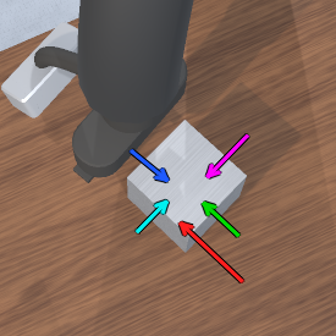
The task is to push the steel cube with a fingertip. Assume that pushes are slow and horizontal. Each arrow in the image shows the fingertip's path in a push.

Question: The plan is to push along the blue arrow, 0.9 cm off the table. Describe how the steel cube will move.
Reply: It slides along with almost no turn.
